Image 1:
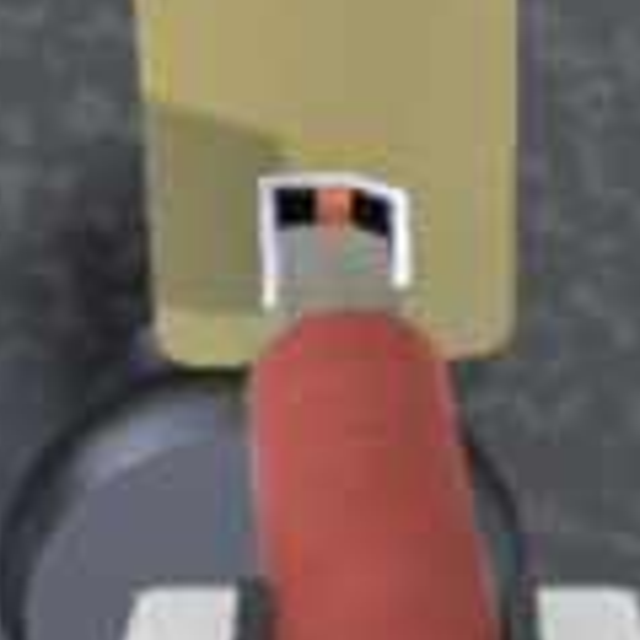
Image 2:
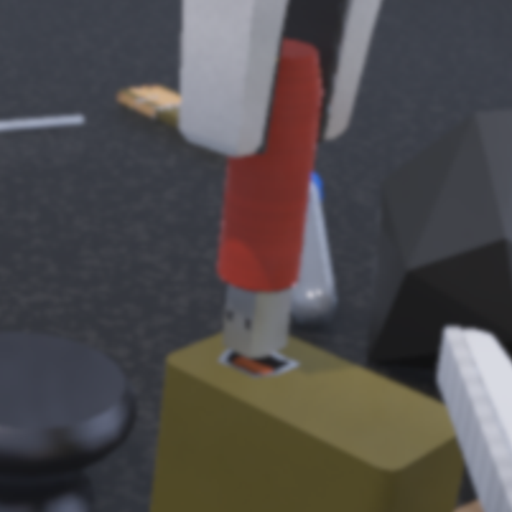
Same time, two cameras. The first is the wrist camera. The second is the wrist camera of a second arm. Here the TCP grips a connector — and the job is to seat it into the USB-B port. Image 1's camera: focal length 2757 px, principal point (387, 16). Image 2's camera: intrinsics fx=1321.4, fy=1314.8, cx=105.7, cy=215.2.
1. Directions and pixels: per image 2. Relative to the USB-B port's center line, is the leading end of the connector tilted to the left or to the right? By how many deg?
1 degree right
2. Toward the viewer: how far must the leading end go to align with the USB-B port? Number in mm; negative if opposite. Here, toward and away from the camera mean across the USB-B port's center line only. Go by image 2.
1
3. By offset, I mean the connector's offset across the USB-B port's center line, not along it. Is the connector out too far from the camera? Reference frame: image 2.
Yes
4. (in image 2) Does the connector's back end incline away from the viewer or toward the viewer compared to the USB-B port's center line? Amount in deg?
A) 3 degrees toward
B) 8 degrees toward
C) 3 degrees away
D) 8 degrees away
A
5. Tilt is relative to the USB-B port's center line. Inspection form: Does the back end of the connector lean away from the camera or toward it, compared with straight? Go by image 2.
The back end leans 3° toward the camera.
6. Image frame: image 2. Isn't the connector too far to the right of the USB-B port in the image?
No
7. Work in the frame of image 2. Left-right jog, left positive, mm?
-1 mm
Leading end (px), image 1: (331, 275)
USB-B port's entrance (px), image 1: (334, 239)
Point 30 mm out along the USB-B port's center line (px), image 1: (350, 541)
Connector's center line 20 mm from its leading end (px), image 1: (357, 468)
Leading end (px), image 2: (250, 345)
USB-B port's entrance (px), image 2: (254, 360)
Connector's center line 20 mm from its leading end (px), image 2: (263, 228)
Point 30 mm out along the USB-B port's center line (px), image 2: (279, 180)
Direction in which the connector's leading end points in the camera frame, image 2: [-0.05, 0.92, 0.39]
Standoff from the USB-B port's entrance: 2 mm
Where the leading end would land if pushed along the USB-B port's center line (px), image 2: (249, 357)
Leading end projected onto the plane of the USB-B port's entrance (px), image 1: (330, 257)
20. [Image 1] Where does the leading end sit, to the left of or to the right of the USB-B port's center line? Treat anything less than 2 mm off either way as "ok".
ok
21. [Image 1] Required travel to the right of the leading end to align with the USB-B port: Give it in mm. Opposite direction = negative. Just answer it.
0
